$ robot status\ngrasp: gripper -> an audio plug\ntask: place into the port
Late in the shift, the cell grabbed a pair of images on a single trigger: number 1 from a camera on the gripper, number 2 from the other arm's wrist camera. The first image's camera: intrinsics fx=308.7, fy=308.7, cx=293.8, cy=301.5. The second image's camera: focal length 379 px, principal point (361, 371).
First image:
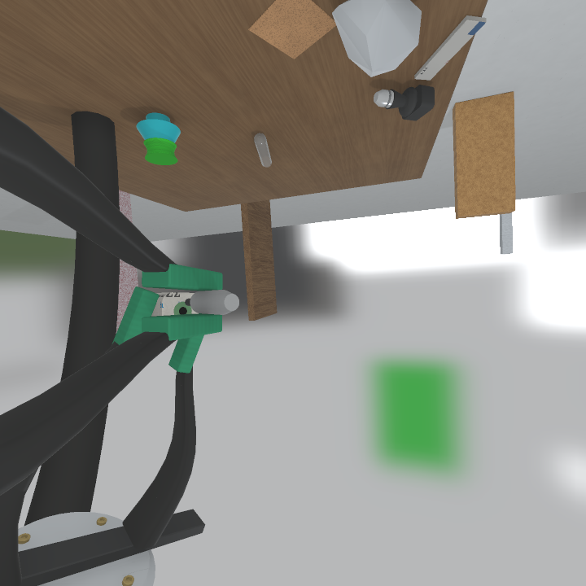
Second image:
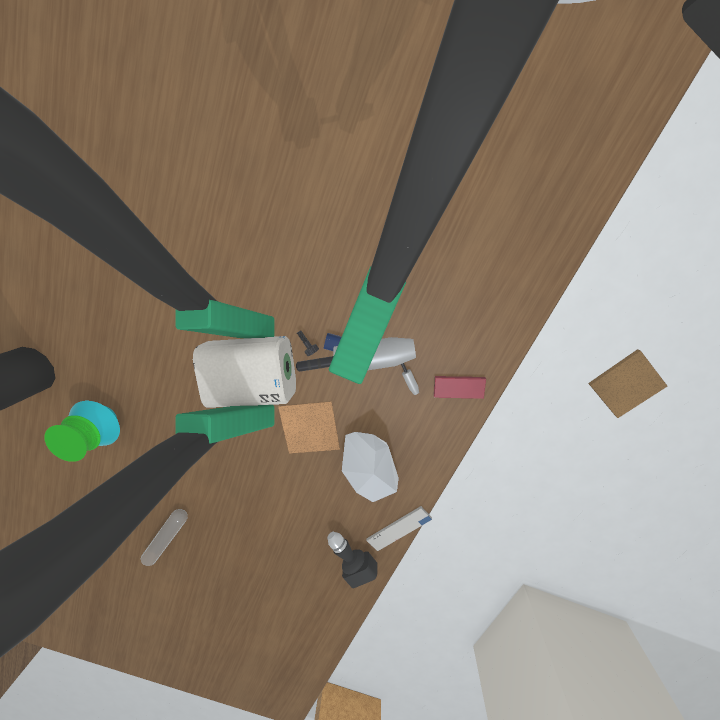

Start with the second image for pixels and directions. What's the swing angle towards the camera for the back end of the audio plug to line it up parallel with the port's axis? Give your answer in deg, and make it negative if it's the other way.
-1

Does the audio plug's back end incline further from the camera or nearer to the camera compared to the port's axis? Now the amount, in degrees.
1 deg nearer

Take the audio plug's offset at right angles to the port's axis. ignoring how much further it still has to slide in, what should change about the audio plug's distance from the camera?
make it closer

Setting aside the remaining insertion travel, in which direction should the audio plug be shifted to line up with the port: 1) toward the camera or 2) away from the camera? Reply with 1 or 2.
1
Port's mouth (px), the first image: (182, 311)
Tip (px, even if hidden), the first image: (188, 302)
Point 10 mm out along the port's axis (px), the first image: (193, 311)
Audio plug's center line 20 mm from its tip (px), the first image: (207, 302)
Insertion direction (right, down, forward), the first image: [-0.73, 0.00, 0.68]
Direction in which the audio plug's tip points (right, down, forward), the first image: [-0.66, 0.00, 0.75]
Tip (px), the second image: (297, 366)
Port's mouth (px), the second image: (287, 366)
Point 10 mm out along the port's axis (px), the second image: (317, 364)
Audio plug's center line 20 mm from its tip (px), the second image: (354, 357)
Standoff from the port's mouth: 0.20 cm
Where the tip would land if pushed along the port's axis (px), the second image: (291, 367)
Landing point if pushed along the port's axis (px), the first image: (185, 302)

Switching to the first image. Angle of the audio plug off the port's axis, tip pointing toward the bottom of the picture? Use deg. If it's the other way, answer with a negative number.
0

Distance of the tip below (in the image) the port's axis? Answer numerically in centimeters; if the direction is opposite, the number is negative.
-0.43

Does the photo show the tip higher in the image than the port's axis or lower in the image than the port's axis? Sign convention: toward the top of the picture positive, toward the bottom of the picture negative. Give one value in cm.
+0.43
